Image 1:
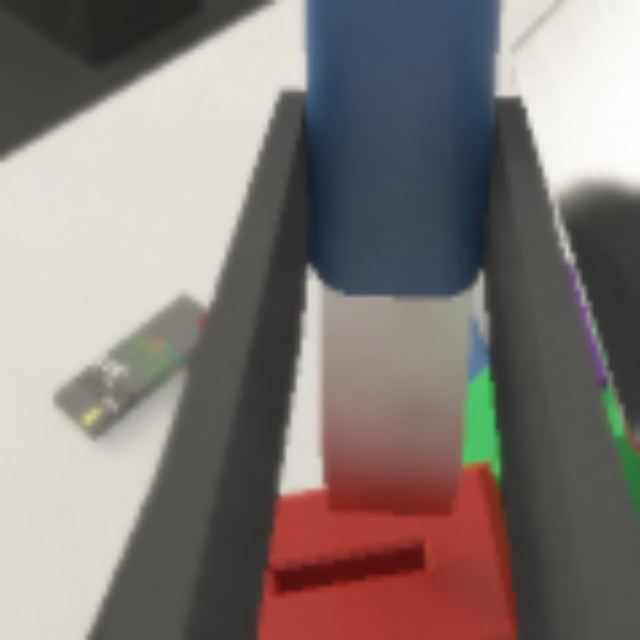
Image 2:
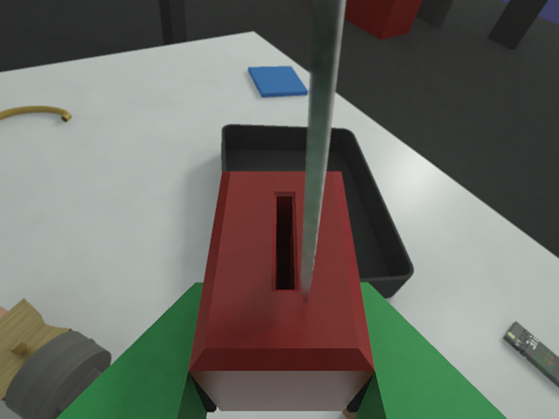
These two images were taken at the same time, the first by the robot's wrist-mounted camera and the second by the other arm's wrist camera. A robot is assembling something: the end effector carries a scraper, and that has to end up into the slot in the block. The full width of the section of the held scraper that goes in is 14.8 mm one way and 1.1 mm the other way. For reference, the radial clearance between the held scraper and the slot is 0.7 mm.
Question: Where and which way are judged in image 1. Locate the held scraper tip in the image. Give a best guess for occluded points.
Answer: (390,512)

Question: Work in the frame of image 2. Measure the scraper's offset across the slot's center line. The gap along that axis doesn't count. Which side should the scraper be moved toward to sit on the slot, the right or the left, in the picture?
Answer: left

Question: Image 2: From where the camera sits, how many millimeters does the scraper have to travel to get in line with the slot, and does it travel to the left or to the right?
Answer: 4 mm, to the left

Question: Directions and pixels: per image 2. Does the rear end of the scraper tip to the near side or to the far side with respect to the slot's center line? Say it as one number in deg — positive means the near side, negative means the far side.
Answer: 2.0

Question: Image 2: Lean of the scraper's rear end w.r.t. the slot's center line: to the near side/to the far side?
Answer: Near side

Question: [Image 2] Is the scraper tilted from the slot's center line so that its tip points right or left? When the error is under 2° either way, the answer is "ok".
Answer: ok

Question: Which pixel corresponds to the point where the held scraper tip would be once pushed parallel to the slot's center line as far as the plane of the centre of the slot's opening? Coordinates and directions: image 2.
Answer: (310,265)

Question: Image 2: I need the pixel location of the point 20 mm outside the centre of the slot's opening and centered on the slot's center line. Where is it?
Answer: (286,114)

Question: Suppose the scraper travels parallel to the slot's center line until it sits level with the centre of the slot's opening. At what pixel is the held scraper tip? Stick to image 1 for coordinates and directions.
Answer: (391,527)

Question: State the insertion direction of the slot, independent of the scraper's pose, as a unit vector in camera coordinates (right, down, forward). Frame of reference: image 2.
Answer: [0.00, 0.65, 0.76]

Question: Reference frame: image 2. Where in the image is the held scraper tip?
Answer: (311,254)

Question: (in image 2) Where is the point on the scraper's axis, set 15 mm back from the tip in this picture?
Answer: (319,170)

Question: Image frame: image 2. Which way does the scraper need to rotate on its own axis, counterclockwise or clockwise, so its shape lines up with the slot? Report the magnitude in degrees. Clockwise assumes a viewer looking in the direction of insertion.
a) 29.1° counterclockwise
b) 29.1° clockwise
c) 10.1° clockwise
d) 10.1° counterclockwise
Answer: d

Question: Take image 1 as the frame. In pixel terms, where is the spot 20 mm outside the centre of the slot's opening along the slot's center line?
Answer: (344,448)

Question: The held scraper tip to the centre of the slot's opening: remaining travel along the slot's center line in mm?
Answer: 3 mm

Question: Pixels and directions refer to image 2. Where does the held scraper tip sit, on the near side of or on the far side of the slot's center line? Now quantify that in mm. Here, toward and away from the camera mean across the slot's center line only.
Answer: Near side, 4 mm

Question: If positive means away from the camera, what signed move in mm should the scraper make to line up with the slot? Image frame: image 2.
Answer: +4 mm

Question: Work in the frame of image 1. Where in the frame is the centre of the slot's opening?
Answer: (351,566)

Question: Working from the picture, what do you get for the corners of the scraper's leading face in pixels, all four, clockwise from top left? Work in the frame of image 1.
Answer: (330,507), (450,511), (450,517), (330,512)

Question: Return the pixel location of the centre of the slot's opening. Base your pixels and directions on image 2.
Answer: (284,235)

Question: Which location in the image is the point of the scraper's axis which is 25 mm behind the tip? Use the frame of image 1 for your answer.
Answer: (394,364)
